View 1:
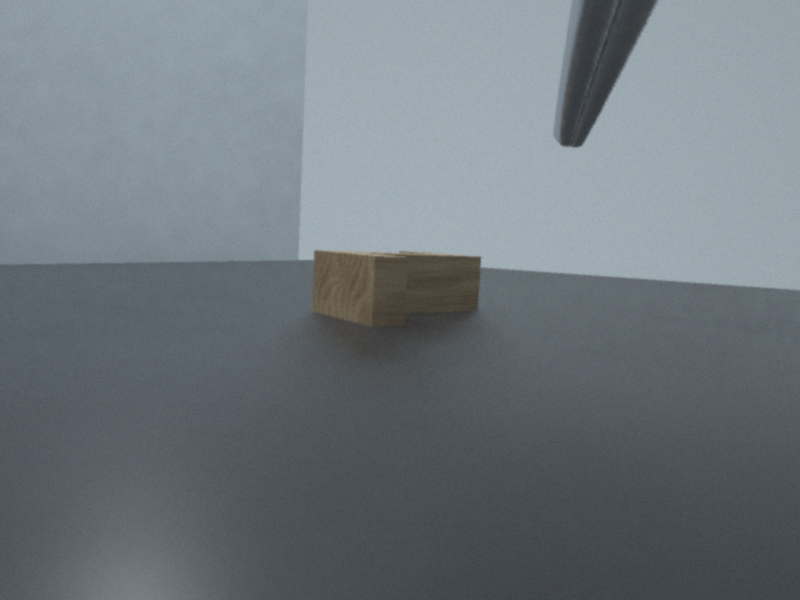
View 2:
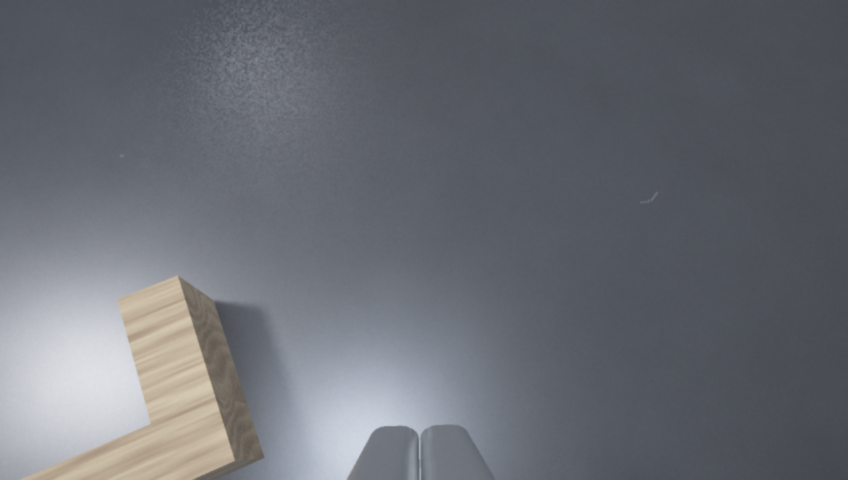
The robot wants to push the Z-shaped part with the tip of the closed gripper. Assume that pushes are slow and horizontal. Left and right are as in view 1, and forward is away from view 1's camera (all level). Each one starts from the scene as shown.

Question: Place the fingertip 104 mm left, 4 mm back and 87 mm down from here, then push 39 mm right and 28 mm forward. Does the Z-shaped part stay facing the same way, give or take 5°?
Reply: No.

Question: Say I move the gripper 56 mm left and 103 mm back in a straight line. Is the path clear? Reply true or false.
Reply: true

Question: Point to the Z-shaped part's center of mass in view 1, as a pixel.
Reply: (401, 282)

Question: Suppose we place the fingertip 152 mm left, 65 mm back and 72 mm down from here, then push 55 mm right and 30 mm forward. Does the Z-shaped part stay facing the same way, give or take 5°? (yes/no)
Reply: yes

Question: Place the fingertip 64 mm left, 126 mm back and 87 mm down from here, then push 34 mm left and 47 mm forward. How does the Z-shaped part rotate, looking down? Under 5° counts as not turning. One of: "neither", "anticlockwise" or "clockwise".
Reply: clockwise

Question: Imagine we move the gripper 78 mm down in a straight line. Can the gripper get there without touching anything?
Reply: Yes.

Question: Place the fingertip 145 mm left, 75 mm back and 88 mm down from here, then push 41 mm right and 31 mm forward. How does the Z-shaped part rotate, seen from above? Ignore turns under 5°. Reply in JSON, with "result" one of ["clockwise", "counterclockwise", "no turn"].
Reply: {"result": "no turn"}
